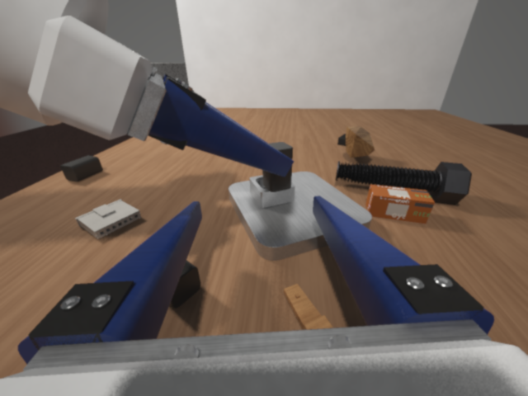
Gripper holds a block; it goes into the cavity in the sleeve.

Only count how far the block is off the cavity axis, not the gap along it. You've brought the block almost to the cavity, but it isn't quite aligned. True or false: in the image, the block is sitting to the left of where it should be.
False
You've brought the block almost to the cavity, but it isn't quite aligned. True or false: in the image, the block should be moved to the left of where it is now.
True
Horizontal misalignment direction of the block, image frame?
right
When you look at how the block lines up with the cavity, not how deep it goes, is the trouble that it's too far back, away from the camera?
No
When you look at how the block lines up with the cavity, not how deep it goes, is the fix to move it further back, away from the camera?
Yes
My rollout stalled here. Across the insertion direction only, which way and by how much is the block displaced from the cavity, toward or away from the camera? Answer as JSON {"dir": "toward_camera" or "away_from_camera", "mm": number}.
{"dir": "toward_camera", "mm": 11.7}
